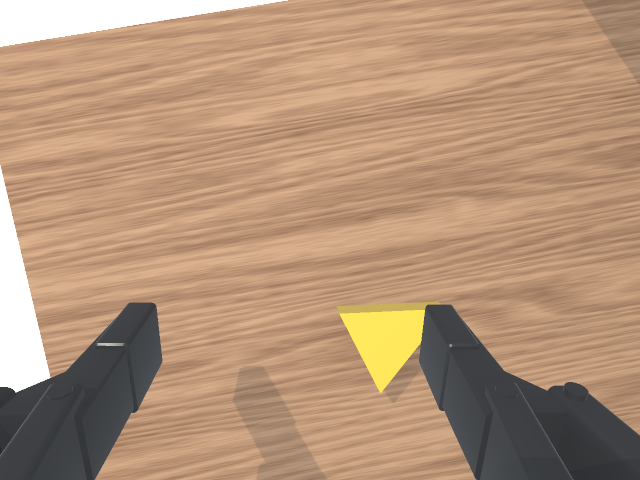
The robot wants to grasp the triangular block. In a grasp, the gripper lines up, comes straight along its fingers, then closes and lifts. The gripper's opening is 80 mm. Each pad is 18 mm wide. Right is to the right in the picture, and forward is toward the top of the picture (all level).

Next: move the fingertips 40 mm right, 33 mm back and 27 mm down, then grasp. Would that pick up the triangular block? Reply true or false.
false

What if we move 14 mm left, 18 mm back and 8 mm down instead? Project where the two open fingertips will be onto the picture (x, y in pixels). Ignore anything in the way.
[126, 382] and [372, 381]

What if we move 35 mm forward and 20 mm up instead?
[130, 221] and [445, 226]

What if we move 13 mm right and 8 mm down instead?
[210, 326] and [455, 326]
